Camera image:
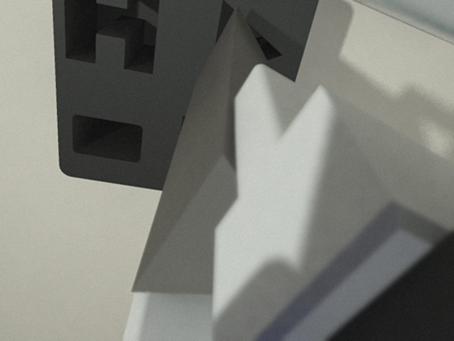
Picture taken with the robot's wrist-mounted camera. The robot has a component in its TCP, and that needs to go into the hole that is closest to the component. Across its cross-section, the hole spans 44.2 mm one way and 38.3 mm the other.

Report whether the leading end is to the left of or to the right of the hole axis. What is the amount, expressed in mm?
1.0 mm left
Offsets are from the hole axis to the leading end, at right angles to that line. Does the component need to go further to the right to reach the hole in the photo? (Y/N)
Y
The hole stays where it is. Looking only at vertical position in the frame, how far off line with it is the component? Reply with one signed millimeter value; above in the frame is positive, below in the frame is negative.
-1.7 mm
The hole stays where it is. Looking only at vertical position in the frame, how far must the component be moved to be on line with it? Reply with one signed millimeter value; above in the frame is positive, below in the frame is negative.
+1.7 mm
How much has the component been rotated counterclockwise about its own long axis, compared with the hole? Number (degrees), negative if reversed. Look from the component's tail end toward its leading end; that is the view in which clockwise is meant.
-19
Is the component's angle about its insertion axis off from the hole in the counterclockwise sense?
No.
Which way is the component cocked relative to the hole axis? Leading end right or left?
Right
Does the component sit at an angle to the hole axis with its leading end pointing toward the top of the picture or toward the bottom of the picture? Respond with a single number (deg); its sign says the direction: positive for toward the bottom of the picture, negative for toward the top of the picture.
-2
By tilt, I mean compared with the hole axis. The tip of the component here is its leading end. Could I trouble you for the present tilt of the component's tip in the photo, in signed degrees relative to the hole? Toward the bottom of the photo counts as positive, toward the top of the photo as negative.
-2°
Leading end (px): (237, 55)
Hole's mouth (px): (238, 46)
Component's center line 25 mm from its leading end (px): (236, 71)
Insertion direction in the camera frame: [0.00, -0.52, 0.85]
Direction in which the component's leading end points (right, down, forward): [0.04, -0.55, 0.83]
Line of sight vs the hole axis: 13°
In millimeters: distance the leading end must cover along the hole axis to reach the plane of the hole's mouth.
Can't tell exactly when looking along the axis: probably 0 to 16 mm. A look from the side would settle it.
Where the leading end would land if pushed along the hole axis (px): (236, 49)
